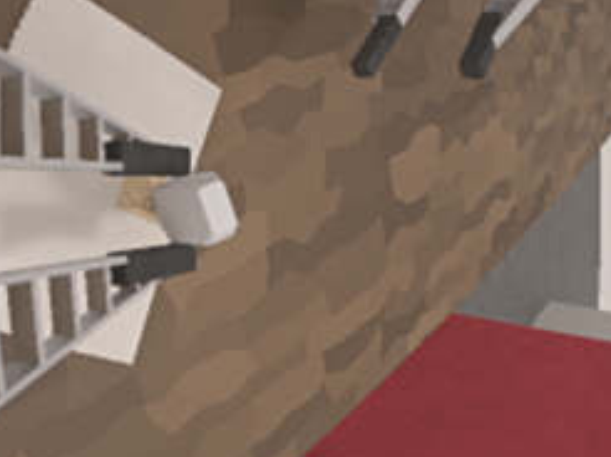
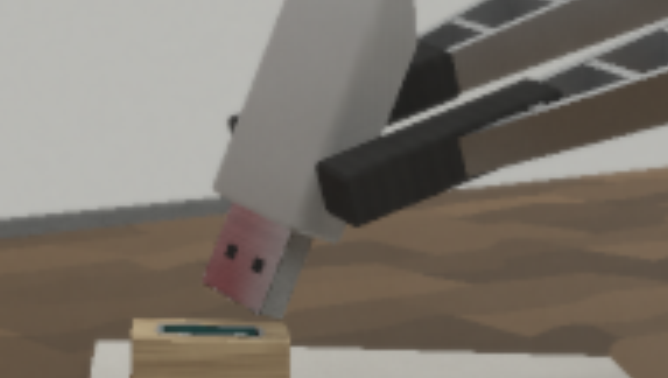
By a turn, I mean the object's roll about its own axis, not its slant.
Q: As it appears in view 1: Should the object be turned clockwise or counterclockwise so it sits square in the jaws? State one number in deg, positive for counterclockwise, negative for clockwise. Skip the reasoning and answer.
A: -18.0
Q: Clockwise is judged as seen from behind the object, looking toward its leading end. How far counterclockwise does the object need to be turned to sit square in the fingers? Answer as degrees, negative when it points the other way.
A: -18.0
